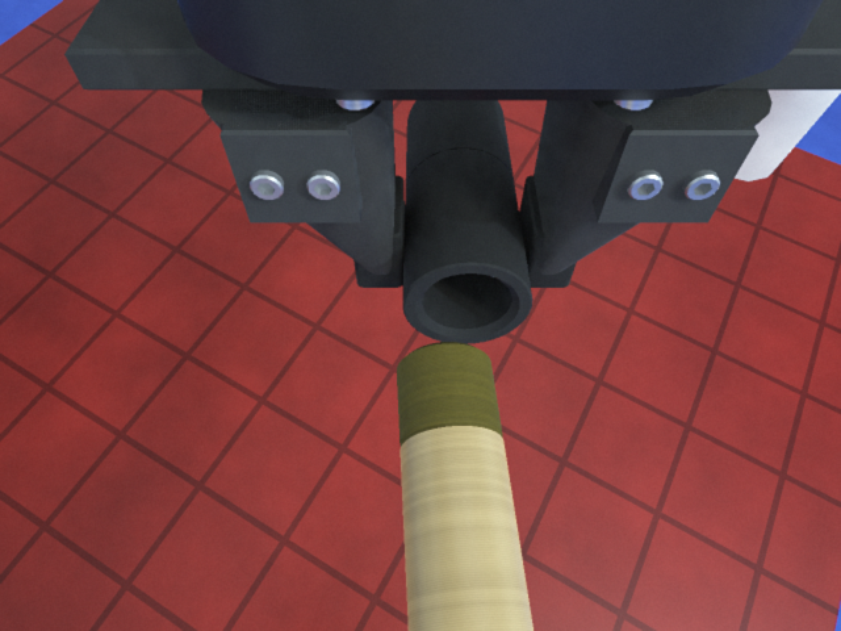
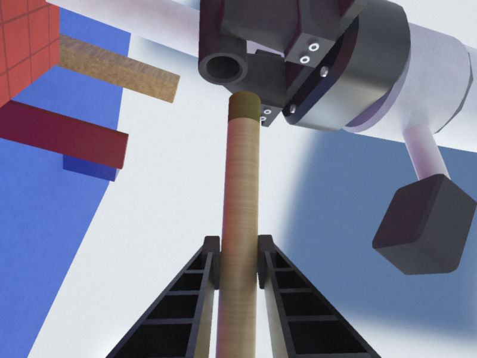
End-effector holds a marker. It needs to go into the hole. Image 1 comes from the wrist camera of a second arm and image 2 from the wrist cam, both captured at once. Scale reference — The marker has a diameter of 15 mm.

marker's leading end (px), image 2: [244, 98]
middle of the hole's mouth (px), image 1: [467, 308]
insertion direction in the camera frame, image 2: [-0.02, -0.94, 0.33]
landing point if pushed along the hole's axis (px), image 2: [243, 66]
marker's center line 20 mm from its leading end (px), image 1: [456, 487]
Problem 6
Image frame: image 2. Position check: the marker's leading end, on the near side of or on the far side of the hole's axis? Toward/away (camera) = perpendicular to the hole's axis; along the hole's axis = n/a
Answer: near side
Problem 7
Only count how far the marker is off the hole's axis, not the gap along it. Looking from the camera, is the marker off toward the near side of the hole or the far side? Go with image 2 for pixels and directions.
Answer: Near side
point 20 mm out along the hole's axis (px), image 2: [223, 104]
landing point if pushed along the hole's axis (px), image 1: [440, 276]
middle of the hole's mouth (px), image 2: [222, 70]
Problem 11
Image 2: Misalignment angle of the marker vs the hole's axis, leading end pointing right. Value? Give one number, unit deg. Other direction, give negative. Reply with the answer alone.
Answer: 3
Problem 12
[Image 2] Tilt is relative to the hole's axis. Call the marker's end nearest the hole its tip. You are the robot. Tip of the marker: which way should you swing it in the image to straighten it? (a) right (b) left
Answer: b
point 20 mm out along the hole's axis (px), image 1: [473, 400]
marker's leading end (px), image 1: [443, 363]
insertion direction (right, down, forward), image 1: [0.00, -0.79, 0.61]
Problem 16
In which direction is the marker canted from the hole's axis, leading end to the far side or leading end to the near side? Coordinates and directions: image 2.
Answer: near side
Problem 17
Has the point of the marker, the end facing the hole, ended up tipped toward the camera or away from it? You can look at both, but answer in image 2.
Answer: Toward the camera
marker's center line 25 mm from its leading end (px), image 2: [242, 147]
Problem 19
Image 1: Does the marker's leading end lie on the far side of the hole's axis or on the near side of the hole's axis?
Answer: near side
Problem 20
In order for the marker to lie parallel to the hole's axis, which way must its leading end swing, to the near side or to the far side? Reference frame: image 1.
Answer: far side
